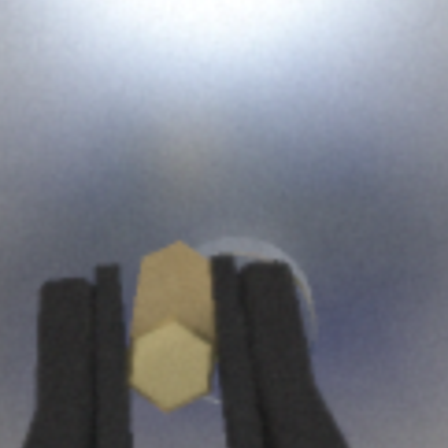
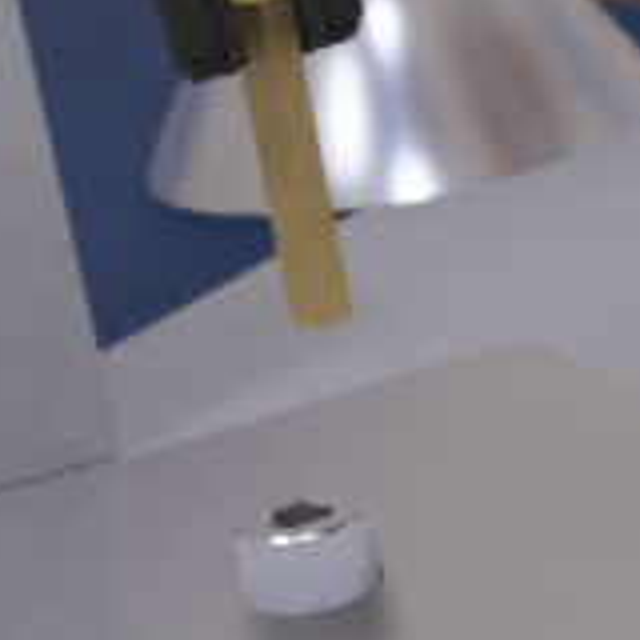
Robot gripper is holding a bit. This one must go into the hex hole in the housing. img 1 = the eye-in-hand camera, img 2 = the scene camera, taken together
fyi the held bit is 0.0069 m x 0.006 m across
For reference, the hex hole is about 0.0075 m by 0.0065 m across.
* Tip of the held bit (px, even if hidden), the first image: [176, 281]
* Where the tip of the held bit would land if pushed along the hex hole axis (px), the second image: [365, 526]
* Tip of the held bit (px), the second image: [323, 318]
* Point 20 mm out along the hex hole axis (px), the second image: [260, 330]
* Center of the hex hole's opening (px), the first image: [238, 329]
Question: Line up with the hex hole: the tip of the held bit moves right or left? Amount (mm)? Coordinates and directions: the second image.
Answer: 6.3 mm left
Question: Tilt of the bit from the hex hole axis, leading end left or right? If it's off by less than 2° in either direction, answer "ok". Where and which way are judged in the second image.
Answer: ok
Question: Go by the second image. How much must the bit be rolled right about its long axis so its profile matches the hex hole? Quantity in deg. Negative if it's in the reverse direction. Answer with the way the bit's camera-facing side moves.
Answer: -14
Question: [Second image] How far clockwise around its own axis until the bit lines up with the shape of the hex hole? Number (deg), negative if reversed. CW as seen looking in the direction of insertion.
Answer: +14
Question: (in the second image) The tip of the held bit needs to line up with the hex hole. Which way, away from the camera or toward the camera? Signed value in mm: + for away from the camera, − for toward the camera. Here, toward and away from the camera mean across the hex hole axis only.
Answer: +8.1
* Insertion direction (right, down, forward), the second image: [0.17, 0.89, 0.42]
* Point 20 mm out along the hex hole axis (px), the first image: [241, 379]
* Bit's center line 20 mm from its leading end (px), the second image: [282, 122]
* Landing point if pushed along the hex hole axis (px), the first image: [180, 236]
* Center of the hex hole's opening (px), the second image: [299, 512]
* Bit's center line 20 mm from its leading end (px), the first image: [173, 328]
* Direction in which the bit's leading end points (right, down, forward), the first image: [0.00, -0.01, 1.00]
